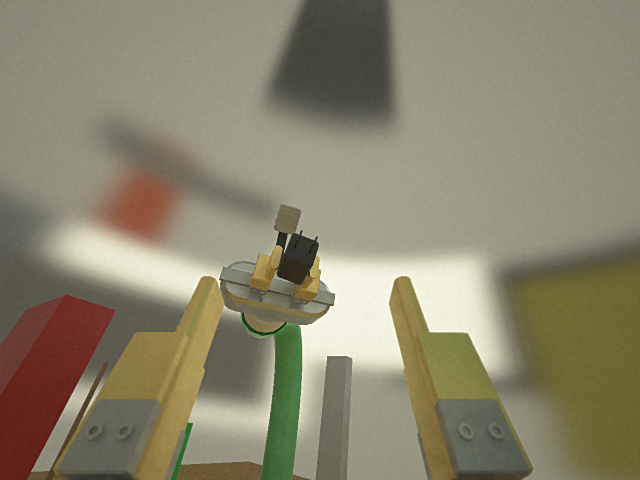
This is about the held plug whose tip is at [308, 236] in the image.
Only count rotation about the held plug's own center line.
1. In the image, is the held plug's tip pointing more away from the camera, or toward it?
toward
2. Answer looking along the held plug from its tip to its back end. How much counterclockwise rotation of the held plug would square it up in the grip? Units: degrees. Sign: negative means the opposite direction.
9
